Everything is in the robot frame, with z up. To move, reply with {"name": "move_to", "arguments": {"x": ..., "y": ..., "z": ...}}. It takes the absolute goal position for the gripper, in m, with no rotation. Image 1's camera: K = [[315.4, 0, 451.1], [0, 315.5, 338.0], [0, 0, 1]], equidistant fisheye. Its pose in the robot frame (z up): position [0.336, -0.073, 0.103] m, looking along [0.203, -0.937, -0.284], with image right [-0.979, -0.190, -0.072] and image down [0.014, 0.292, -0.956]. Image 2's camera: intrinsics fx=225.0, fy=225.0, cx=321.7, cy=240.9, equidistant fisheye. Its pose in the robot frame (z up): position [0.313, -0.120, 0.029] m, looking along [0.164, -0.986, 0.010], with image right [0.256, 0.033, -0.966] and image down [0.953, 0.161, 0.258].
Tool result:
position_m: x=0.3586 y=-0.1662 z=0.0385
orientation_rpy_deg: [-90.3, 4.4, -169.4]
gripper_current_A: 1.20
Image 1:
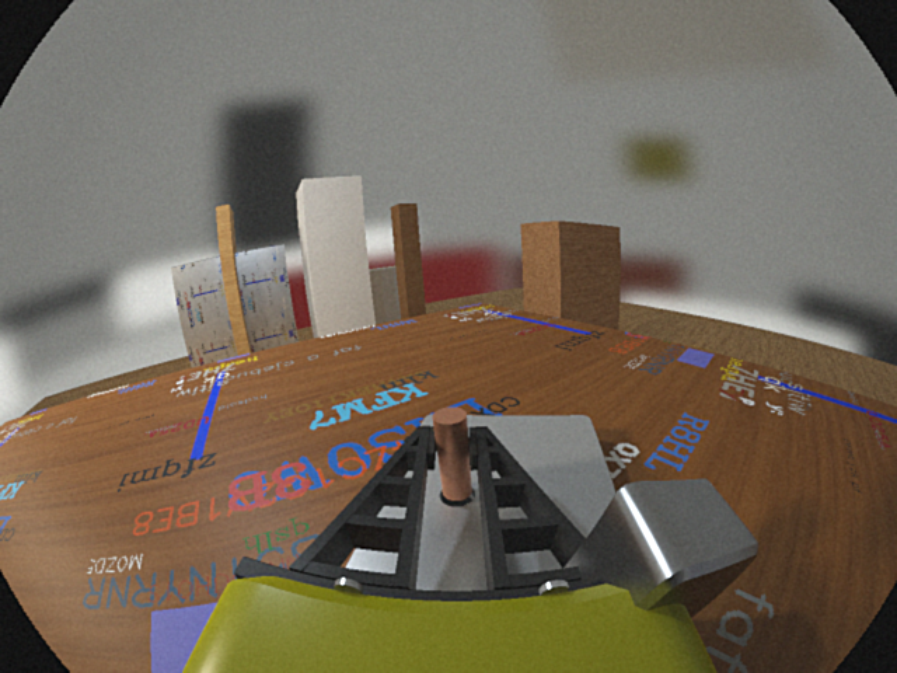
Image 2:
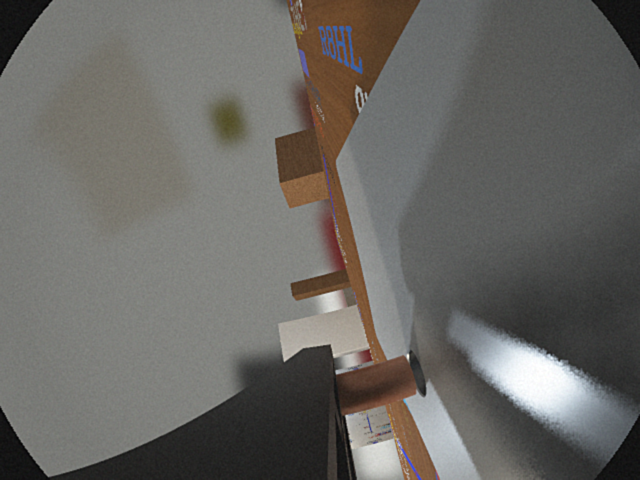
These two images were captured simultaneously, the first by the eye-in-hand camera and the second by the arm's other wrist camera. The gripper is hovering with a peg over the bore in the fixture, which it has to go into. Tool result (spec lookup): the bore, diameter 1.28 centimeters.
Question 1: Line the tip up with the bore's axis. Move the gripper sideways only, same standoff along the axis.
{"name": "move_to", "arguments": {"x": 0.3587, "y": -0.1659, "z": 0.0385}}
